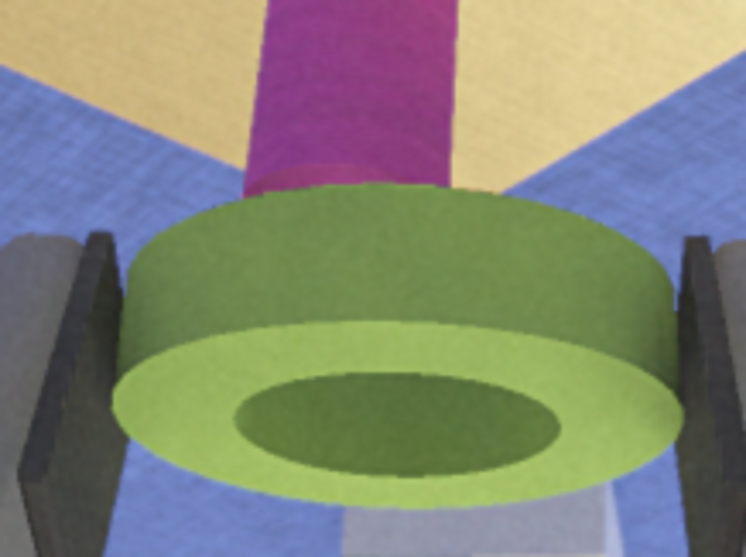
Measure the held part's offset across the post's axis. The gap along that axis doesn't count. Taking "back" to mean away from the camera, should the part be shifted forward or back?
back
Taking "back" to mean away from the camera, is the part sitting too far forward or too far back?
too far forward
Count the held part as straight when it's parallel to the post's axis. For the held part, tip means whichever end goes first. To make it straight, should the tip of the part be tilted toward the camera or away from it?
The tip should be tilted 2° away from the camera.
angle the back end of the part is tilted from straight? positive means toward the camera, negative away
-2°
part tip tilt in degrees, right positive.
-2
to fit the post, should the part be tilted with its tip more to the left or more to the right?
right
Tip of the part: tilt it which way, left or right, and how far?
2° to the right
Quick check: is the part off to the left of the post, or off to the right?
It's off to the right.
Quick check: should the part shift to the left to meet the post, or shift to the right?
It should shift to the left.
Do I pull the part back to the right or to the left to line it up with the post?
left
